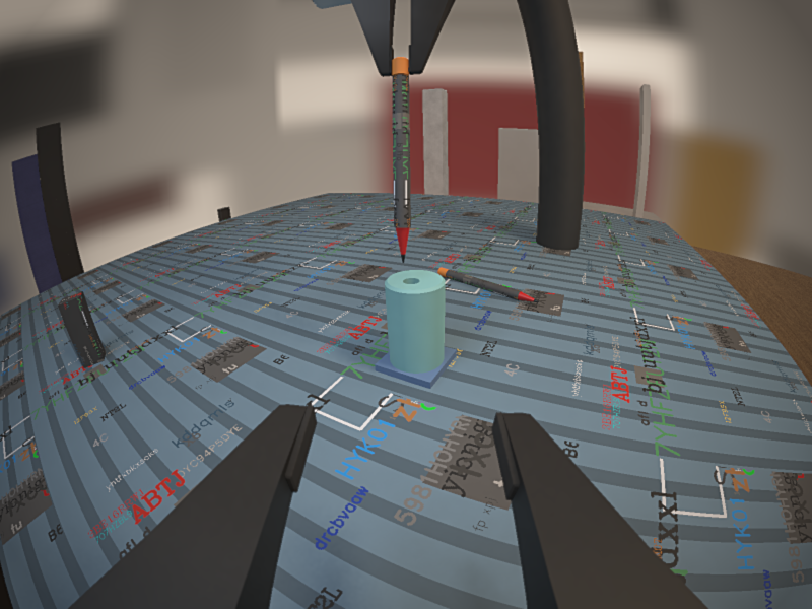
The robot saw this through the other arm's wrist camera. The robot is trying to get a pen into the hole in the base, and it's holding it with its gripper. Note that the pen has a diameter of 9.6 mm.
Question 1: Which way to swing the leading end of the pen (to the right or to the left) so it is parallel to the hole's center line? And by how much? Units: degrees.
0.9° right

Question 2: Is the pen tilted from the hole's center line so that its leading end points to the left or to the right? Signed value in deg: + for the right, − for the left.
-0.9

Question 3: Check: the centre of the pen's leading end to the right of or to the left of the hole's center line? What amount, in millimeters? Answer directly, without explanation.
4.3 mm left

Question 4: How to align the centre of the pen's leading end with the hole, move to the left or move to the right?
right

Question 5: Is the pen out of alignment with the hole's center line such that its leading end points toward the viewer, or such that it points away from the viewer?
toward

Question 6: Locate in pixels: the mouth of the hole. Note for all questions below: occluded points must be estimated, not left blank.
(411, 281)

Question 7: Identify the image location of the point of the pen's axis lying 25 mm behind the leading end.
(402, 219)

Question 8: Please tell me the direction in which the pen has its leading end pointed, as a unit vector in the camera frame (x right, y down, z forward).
[0.01, 0.96, 0.29]

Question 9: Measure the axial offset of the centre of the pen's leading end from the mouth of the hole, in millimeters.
11.5

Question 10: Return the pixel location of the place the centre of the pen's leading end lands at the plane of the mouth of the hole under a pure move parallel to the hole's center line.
(404, 281)
